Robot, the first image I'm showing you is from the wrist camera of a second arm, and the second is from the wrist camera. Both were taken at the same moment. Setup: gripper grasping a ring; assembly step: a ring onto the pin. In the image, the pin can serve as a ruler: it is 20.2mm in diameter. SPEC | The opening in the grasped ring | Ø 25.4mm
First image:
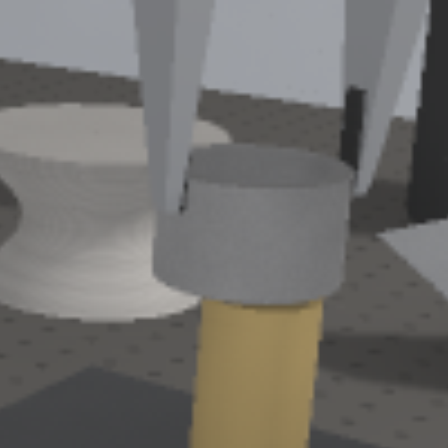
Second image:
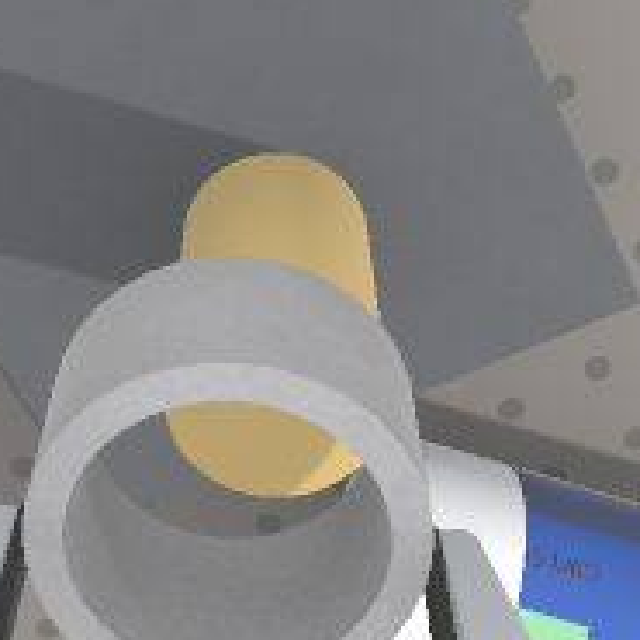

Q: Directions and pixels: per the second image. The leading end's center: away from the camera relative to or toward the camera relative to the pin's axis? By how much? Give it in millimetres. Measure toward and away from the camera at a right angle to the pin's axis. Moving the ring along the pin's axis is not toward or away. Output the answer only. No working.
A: 0.3 mm toward
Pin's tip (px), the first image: [263, 292]
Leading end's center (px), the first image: [245, 276]
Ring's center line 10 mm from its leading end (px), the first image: [250, 219]
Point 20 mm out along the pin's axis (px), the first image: [274, 179]
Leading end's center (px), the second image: [232, 418]
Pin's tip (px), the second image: [276, 402]
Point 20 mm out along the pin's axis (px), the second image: [277, 530]
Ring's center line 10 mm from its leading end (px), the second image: [229, 479]
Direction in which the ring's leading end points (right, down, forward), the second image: [0.04, -0.44, 0.90]
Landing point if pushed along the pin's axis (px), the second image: [233, 399]
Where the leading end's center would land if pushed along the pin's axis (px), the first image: [243, 294]
